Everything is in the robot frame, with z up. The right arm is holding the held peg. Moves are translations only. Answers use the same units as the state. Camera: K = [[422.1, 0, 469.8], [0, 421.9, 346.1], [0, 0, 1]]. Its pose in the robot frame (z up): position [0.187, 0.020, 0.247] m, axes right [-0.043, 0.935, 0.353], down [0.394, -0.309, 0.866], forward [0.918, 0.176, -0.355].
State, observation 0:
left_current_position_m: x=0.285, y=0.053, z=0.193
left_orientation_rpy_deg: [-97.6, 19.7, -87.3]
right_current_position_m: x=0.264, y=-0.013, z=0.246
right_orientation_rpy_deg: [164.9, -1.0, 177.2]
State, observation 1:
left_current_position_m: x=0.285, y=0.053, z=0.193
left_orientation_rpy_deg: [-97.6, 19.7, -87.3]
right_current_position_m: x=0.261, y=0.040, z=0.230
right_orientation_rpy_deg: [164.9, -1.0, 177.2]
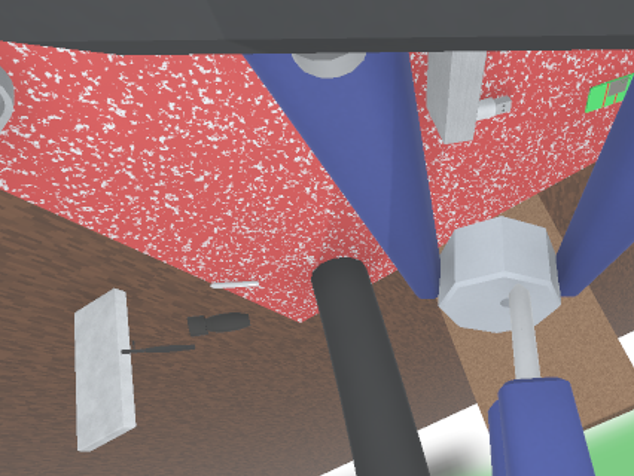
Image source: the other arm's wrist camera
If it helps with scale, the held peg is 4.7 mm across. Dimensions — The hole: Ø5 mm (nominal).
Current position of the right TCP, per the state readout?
x=0.261, y=0.040, z=0.230

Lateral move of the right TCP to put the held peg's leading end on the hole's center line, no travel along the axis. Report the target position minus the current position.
x=0.010, y=0.000, z=0.000

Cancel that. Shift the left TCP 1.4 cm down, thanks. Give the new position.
x=0.285, y=0.053, z=0.179

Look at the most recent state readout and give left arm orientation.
[-97.6, 19.7, -87.3]
